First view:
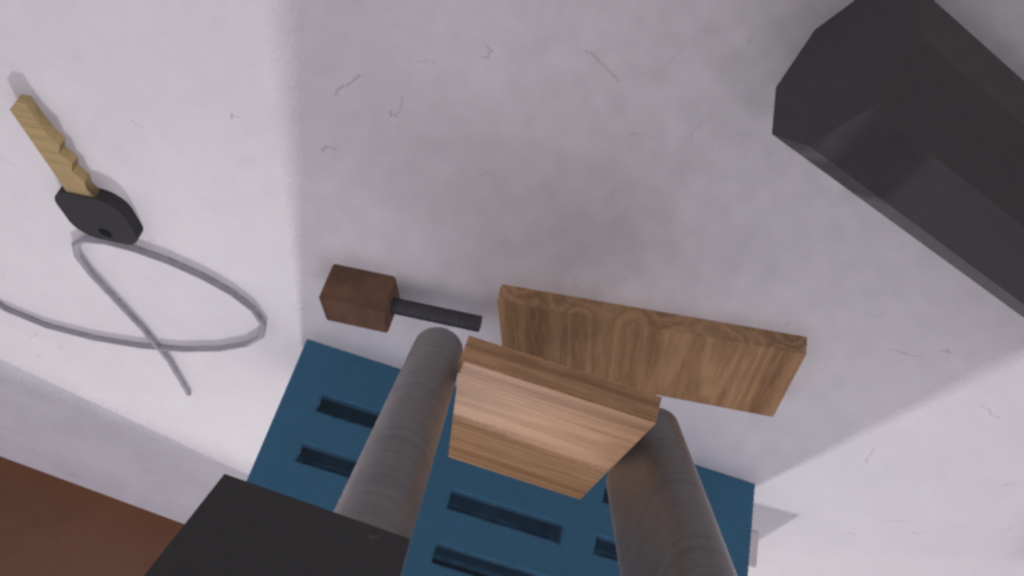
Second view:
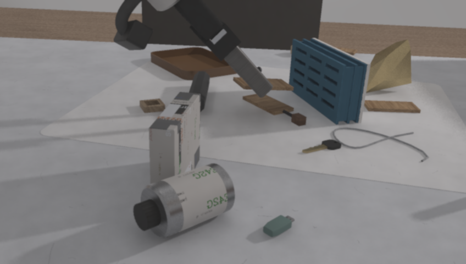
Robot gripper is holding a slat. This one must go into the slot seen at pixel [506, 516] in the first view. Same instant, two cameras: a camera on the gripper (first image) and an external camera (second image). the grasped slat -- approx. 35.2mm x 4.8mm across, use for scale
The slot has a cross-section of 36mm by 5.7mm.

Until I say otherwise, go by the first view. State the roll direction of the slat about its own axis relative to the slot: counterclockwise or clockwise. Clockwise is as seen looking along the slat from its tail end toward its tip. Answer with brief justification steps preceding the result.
Across its tip, its midline runs from (451, 447) to (582, 490)
Matched to the slot, that would run from (450, 450) to (582, 487)
So it's rolled about 2° clockwise
Answer: Clockwise
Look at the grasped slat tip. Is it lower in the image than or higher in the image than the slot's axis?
Higher
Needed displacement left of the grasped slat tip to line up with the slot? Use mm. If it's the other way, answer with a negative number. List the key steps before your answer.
Tip at (516, 469), slot at (506, 516)
Gap along the axis ≈ 43.2 mm
Pushed straight in, it lands at (482, 510)
Its miss has a component of 23.9 px left
Scale that way ≈ 3.25 px/mm
Offset = 23.9 / 3.25 = 7.4 mm
Answer: -7.4
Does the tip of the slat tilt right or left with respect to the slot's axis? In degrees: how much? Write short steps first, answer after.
Tip at (516, 469)
50 mm back along its center line: (542, 416)
If it were straight, that would be at (574, 397)
The difference has a component of 32.0 px left
At about 4.78 px/mm, that's 32.0 / 4.78 = 6.7 mm
Its tail end leans asin(6.7 / 50) = 8° that way, so its tip points right
Answer: Right, 8°
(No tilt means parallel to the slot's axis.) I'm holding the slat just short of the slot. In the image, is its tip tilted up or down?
Up
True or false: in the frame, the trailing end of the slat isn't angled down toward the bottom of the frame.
False
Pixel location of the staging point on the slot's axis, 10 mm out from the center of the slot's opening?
(514, 508)
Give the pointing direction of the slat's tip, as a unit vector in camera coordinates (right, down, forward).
[-0.10, 0.41, 0.91]
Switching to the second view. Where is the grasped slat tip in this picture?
(287, 84)
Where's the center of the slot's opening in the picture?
(312, 81)
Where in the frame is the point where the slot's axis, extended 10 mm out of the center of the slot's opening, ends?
(306, 82)
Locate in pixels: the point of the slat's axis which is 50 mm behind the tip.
(255, 83)
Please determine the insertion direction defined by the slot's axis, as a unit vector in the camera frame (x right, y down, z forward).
[0.95, -0.08, 0.30]
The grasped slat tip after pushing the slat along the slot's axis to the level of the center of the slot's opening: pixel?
(315, 83)
